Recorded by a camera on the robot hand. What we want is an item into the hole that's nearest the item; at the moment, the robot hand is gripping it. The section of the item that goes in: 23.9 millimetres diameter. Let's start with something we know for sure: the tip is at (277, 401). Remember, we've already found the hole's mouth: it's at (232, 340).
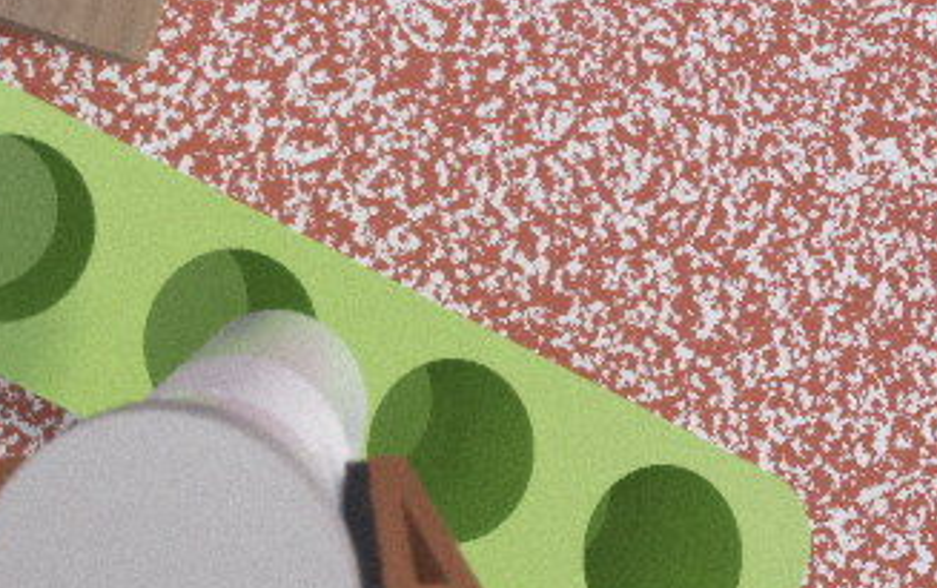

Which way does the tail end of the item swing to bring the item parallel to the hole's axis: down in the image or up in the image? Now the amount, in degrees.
Down, 1°
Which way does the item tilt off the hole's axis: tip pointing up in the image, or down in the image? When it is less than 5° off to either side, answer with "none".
none
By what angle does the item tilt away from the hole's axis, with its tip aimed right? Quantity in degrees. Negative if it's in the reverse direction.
20
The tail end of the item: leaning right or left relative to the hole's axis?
Left
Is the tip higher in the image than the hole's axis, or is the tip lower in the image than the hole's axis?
Lower
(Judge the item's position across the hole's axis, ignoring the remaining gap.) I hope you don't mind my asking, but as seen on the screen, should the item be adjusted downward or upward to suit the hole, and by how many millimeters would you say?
Upward, 4 mm
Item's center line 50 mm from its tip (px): (236, 475)
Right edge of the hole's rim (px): (319, 338)
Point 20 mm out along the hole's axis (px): (265, 361)
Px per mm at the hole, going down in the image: 6.9
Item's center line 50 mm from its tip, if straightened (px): (401, 486)
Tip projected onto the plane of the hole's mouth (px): (230, 370)
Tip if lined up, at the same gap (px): (278, 368)
